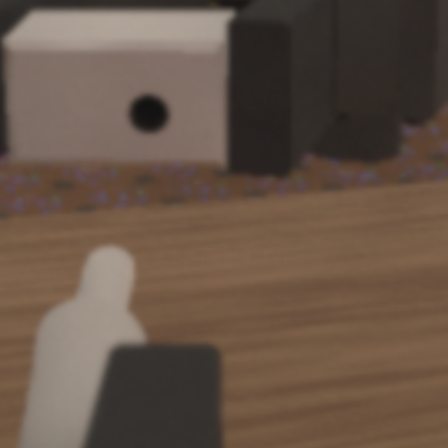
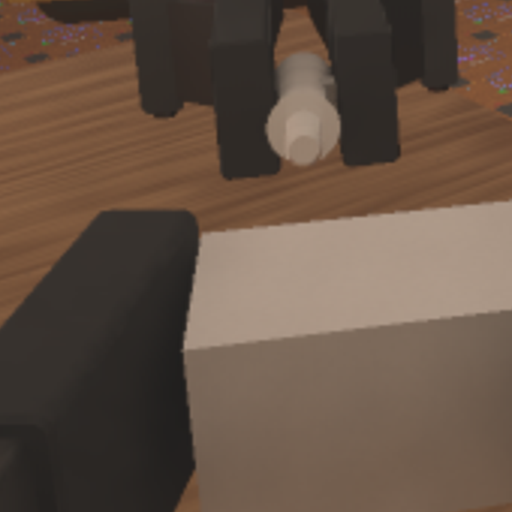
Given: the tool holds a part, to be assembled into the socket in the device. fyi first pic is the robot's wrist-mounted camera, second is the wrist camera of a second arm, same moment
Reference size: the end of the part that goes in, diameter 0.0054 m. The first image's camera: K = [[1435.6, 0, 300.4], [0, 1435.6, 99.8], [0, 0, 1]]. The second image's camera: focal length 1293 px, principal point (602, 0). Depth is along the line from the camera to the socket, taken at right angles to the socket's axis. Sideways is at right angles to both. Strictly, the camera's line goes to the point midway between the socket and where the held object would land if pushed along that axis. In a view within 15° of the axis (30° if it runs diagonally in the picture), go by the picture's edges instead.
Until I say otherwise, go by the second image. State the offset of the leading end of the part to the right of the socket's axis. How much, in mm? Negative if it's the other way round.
-2.0
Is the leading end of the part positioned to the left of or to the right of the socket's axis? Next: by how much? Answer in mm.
left, 2.0 mm
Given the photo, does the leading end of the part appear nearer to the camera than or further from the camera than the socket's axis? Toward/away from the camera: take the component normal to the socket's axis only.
further
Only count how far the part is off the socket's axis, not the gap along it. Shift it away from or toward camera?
Toward
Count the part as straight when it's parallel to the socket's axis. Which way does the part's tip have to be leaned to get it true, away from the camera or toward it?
Away
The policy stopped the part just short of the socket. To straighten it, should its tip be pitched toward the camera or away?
Its tip should be pitched away from the camera.
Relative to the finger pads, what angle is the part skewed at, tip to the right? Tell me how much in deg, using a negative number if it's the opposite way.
-1
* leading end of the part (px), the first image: (111, 262)
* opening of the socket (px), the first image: (148, 114)
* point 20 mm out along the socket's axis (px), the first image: (131, 152)
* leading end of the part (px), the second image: (304, 150)
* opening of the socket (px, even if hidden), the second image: (326, 312)
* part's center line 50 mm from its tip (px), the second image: (303, 91)
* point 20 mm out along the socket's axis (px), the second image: (322, 229)
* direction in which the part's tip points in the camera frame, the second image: [0.23, 0.09, -0.97]
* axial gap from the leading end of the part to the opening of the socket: 53.3 mm
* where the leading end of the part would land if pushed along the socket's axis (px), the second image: (307, 340)
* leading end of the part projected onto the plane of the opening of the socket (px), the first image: (163, 132)
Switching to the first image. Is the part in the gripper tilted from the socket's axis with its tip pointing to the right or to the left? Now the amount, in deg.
left, 4°
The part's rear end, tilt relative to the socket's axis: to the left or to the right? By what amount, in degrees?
right, 4°
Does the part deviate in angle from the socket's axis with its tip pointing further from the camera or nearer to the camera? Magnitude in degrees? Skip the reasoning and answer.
nearer, 8°
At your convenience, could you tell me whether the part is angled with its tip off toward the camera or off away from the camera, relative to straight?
Toward
